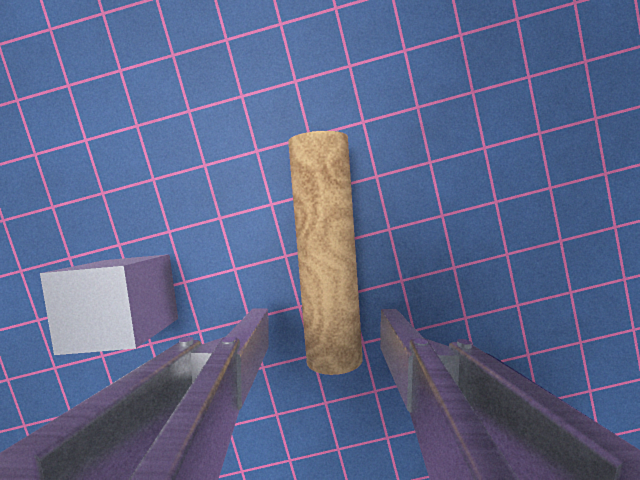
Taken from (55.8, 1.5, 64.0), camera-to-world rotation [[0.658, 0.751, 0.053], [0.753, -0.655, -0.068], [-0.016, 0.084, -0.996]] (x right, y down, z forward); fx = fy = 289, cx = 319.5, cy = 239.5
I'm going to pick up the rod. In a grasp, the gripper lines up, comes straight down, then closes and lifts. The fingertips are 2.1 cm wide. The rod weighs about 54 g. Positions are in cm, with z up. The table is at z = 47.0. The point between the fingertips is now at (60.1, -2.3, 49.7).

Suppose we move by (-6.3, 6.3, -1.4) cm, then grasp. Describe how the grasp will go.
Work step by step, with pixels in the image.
Open fingertips: (281, 154) and (389, 154)
Their height above the table: 1.4 cm
Way in: clear.
The fingers overlap it by 1.7 cm from their tips.
Width at the pads: 3.1 cm
Once gripped, the pads press on it head-on.
Weight: about 54 g
Center of mass: (326, 253), 5.3 cm horizontally from the middle of where it's gripped
The pads can hold that.
Answer: It's held firmly, and lifts cleanly.
